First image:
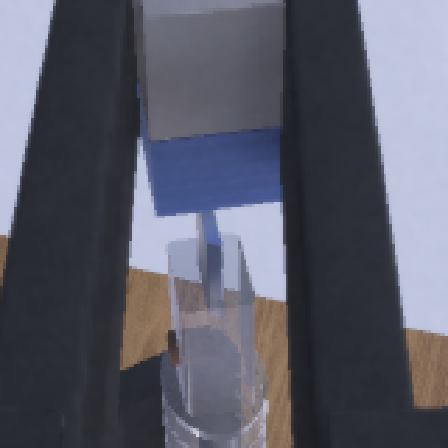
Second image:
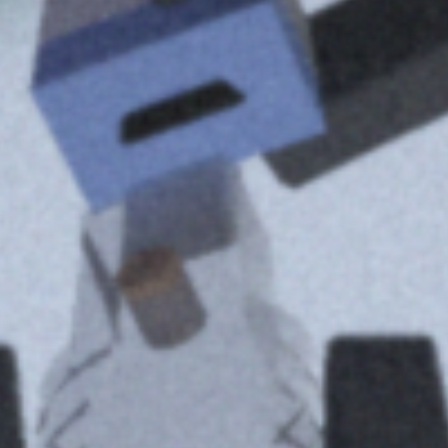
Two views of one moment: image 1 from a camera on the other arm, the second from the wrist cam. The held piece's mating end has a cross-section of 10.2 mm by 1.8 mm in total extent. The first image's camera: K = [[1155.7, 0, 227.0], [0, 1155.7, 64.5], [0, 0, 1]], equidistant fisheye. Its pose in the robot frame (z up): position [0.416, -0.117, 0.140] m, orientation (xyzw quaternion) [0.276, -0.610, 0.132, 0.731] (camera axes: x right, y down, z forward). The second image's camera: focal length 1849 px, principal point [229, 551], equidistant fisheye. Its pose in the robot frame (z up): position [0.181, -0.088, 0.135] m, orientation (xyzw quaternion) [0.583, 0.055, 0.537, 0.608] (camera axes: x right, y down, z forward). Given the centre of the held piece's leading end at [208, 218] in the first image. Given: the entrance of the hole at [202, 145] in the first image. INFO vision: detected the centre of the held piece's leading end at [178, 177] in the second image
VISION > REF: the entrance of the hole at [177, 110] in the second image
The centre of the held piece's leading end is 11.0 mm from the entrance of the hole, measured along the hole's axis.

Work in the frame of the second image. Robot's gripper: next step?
It's lined up and straight, so slide it straight in.
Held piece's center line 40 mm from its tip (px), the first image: [215, 427]
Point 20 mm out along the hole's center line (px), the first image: [207, 274]
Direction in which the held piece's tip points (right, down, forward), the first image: [-0.01, -0.82, -0.57]
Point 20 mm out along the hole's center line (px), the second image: [178, 229]
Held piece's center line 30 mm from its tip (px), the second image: [176, 397]
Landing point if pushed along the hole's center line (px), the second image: [178, 114]
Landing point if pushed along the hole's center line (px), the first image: [206, 144]
